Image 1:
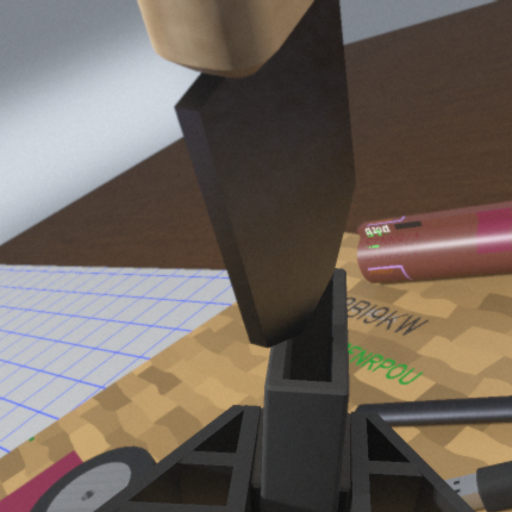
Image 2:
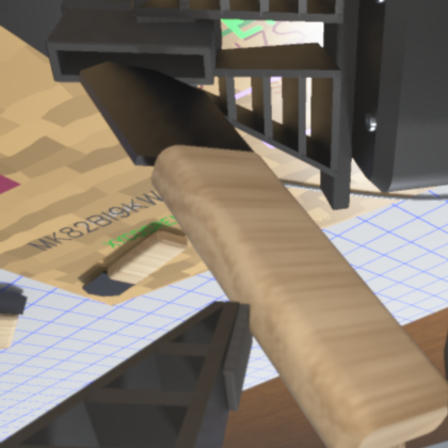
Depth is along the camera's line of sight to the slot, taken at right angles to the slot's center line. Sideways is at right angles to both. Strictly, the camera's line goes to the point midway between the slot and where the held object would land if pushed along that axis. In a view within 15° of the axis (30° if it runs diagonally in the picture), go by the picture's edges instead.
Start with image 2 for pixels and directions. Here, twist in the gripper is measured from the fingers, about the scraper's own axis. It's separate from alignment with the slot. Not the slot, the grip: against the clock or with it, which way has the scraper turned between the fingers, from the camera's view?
with
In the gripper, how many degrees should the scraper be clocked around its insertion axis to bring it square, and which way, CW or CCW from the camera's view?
25.9° CCW
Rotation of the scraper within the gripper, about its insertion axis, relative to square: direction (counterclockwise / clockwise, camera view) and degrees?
clockwise, 25.9°
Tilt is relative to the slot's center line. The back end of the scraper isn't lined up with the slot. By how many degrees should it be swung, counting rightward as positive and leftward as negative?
-26.7°
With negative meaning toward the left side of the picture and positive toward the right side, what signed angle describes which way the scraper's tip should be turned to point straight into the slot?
+26.7°
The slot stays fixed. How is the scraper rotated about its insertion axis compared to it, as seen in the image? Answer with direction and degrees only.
clockwise 21.6 degrees
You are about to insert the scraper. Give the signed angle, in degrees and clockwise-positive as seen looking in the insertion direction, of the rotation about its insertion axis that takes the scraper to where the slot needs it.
-21.6°
